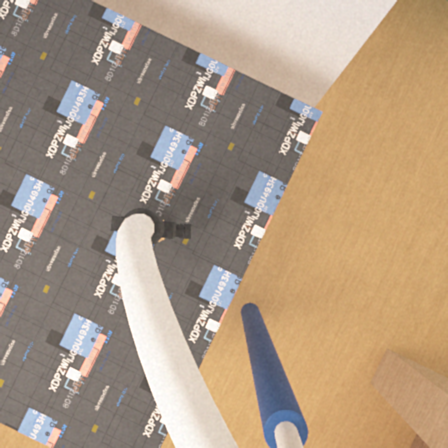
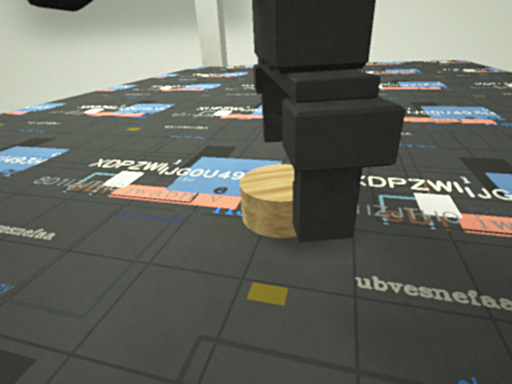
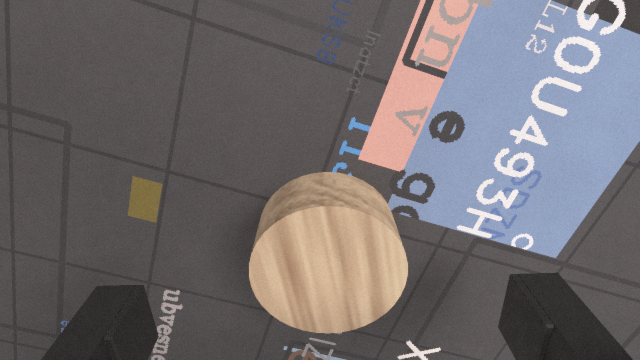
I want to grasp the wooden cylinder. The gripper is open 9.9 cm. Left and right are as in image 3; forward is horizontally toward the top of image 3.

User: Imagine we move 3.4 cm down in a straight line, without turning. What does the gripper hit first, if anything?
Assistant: The table
